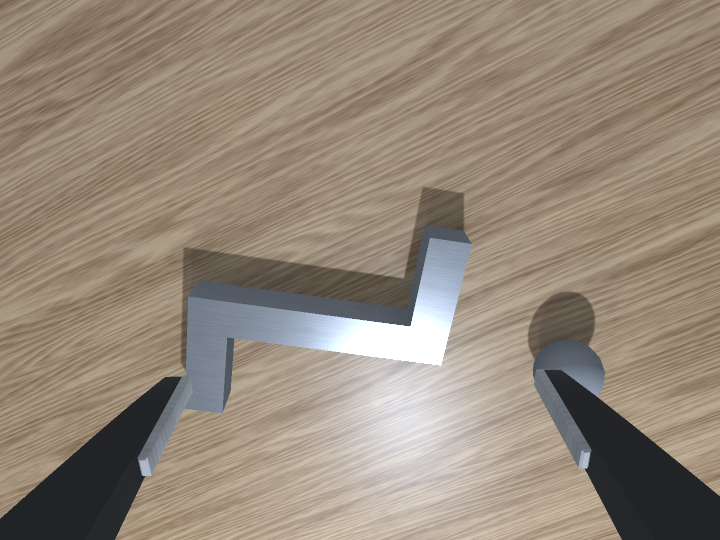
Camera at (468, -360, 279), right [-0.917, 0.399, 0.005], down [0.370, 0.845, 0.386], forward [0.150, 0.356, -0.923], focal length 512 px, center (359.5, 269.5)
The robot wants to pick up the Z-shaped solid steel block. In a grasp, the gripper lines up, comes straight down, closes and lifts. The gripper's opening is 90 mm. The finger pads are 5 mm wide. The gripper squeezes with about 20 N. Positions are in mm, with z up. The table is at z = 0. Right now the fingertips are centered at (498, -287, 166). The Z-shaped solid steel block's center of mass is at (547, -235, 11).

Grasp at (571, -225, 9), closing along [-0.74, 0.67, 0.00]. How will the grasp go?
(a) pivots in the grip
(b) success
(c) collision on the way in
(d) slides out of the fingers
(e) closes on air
c
